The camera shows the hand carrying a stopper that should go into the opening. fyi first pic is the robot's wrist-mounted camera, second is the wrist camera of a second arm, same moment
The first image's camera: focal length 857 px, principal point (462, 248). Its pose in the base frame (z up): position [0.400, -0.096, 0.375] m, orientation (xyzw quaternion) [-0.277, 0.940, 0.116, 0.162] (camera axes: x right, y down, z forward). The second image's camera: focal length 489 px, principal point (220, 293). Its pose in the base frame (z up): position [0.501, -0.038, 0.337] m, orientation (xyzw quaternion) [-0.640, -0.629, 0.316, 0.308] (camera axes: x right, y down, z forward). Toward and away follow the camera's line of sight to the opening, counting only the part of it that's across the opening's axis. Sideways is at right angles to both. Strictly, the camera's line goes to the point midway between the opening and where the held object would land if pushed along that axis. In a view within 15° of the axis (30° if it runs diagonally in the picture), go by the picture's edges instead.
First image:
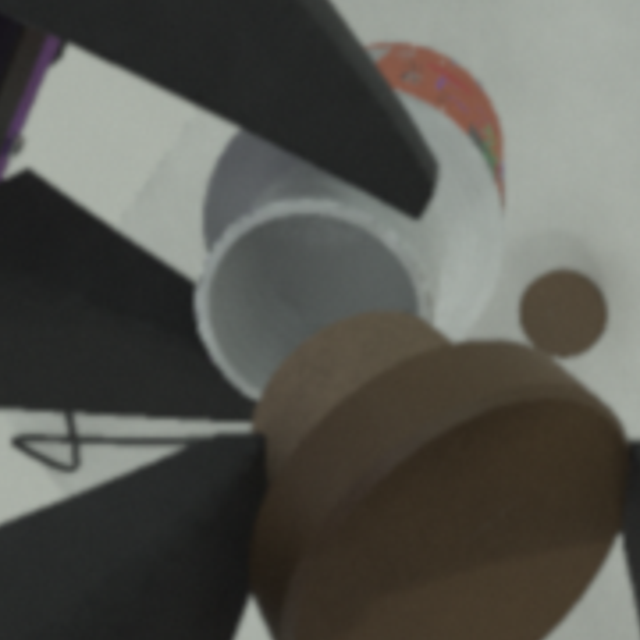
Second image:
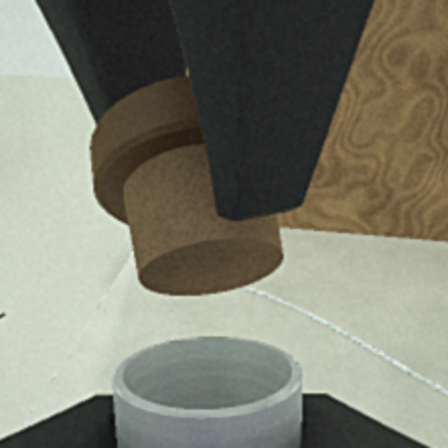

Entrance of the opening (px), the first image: (313, 315)
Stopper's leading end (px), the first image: (359, 409)
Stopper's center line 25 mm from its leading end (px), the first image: (462, 542)
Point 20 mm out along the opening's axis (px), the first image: (279, 383)
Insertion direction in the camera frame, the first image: [0.04, -0.33, 0.94]
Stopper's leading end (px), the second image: (211, 271)
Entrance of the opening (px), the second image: (207, 368)
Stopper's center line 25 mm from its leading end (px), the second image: (193, 159)
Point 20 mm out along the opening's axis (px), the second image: (204, 258)
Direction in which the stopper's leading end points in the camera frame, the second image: [0.16, 0.94, -0.31]
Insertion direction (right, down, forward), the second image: [0.02, 0.96, 0.26]
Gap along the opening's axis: 15.5 mm
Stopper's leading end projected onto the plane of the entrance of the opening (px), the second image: (213, 347)
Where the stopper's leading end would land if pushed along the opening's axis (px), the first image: (376, 353)

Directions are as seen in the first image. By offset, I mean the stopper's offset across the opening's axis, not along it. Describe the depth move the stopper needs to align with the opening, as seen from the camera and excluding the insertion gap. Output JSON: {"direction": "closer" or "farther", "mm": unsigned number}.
{"direction": "closer", "mm": 2.1}

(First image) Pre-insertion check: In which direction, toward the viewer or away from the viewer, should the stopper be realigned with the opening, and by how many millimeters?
Toward the viewer, 2.1 mm

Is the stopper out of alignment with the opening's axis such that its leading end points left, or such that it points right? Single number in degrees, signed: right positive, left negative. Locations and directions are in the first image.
-34

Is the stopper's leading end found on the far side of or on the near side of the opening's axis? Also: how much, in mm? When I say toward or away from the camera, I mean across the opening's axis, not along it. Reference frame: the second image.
Far side, 10.3 mm
